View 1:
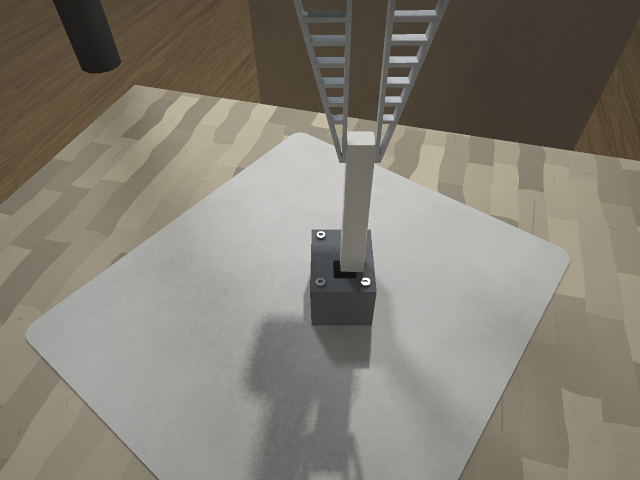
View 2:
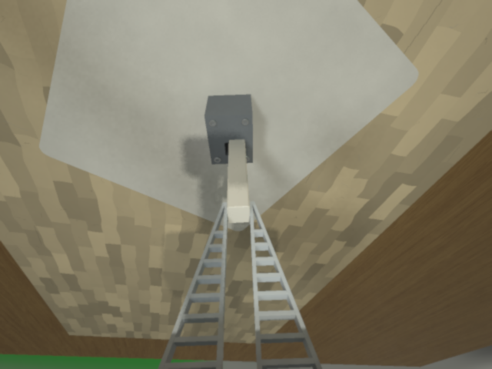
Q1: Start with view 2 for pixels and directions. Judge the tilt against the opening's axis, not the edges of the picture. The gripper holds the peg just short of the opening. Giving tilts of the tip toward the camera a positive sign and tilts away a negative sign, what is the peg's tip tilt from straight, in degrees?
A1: -6°
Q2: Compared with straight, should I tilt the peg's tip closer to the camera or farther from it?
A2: Closer to the camera.
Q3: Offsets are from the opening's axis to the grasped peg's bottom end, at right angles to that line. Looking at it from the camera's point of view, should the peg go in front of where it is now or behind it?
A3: behind
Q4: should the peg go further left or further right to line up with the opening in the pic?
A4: further left
